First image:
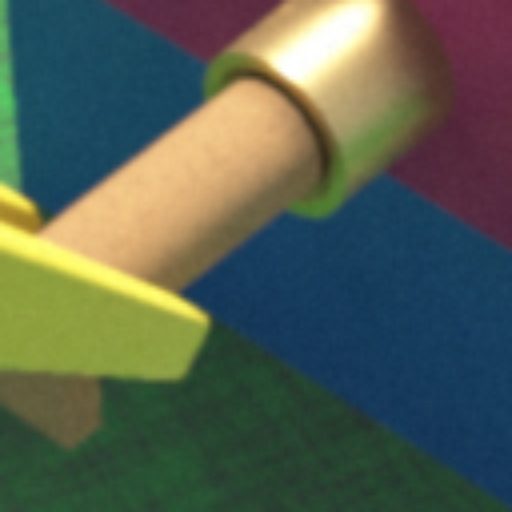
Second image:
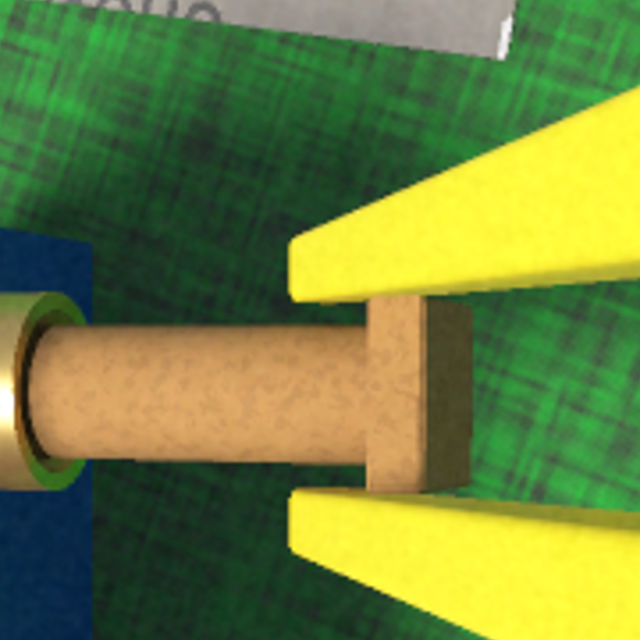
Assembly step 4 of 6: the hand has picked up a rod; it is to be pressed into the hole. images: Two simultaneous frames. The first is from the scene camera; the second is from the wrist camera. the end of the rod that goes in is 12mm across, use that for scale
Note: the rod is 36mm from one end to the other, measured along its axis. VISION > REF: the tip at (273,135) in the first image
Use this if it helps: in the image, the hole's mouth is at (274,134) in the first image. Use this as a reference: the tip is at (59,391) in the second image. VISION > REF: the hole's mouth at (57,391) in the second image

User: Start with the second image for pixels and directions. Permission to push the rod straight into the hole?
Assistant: Yes. It's lined up and straight, so slide it straight in.
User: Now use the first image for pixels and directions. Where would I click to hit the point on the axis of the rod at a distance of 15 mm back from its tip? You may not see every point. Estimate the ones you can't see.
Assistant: (162,221)
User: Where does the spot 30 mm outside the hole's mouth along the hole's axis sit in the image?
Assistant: (52,310)
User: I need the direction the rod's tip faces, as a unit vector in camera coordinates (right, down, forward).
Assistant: [0.69, -0.57, 0.44]
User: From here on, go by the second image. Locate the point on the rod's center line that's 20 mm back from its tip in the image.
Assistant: (267,393)
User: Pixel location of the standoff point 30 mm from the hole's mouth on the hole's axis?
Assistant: (375,391)
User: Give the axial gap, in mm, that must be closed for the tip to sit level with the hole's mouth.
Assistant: 0 mm
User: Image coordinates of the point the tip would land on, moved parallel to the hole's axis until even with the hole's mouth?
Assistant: (57,391)
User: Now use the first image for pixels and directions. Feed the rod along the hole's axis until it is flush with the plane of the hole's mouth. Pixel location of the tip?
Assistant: (274,134)
